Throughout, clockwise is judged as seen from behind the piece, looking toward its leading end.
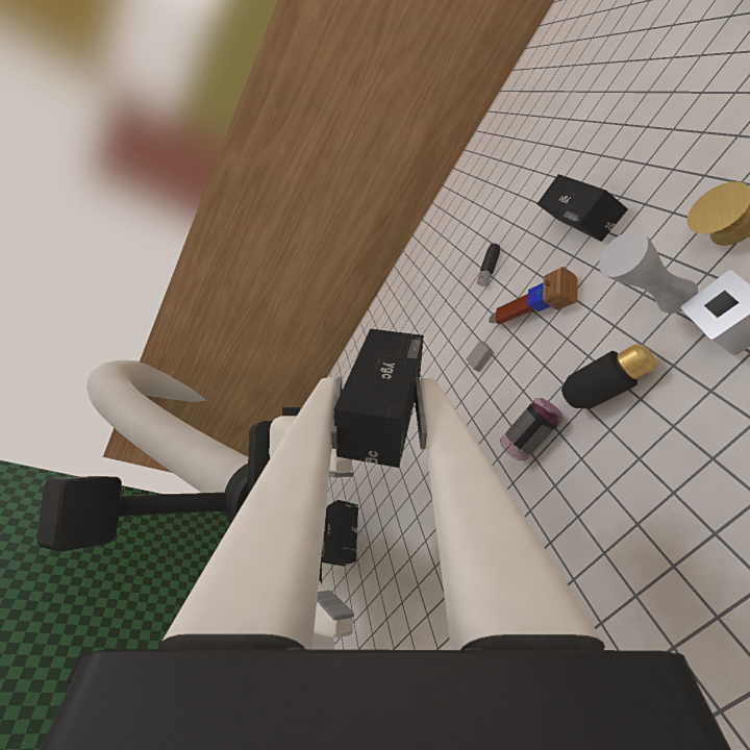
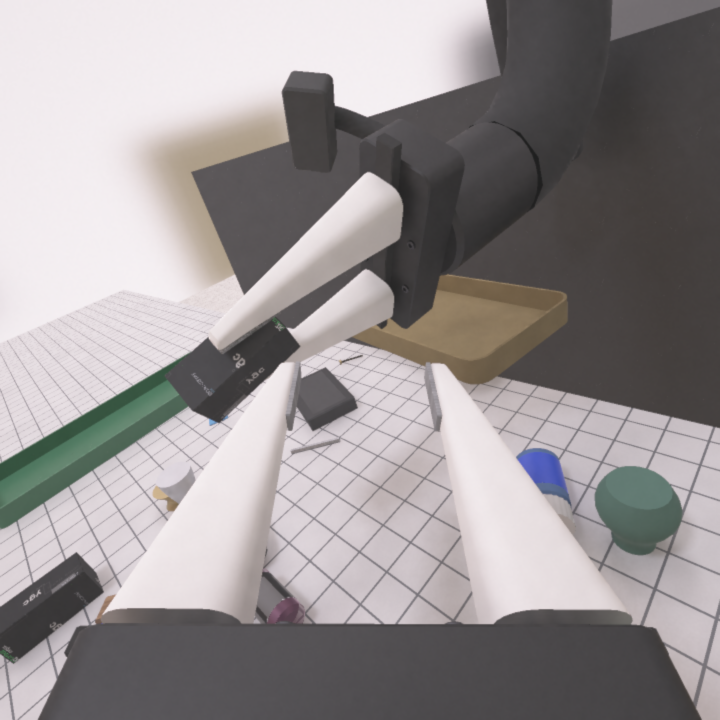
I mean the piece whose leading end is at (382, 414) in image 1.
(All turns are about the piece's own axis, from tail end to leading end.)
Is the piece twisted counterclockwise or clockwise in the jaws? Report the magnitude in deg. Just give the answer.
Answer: Clockwise, 13 degrees
